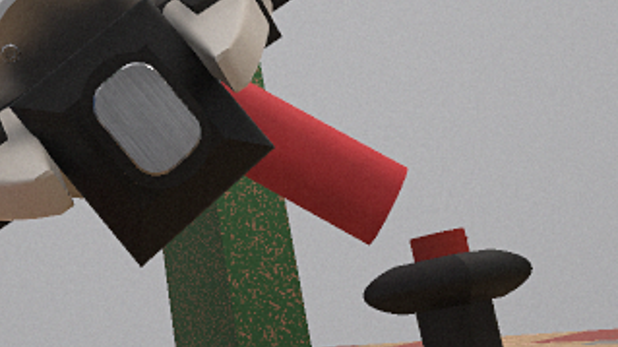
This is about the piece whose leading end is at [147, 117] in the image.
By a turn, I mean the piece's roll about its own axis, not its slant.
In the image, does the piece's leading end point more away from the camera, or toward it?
Toward

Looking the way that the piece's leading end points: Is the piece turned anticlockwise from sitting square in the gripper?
No
